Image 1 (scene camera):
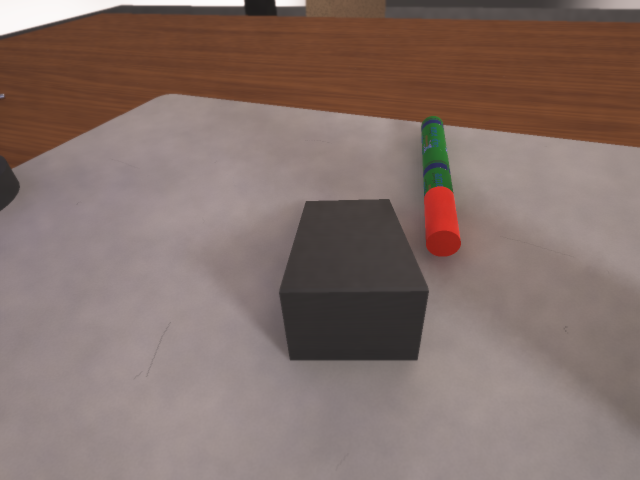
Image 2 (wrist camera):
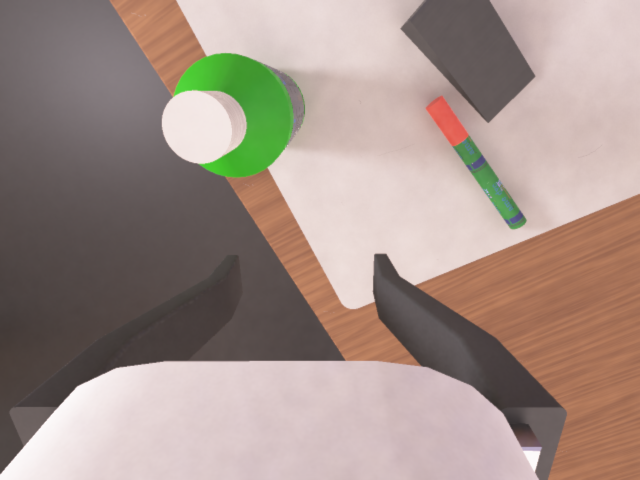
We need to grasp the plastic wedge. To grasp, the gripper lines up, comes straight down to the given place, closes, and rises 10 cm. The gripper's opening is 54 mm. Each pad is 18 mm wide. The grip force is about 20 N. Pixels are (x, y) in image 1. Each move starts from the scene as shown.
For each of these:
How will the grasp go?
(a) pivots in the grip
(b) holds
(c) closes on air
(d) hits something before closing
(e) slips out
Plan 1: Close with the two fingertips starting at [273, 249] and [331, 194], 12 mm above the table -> e
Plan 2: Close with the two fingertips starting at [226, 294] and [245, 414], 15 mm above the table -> c
